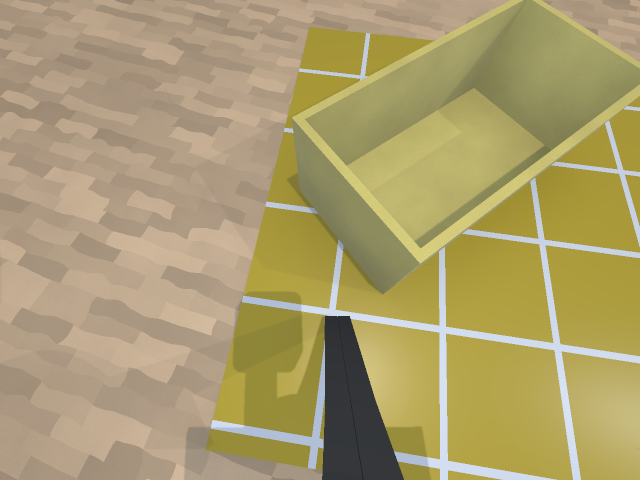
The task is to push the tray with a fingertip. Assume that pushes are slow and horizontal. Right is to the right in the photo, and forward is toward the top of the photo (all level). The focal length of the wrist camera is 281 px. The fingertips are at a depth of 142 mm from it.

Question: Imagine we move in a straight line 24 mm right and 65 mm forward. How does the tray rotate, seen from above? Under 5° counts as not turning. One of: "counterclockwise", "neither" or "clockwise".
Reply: clockwise
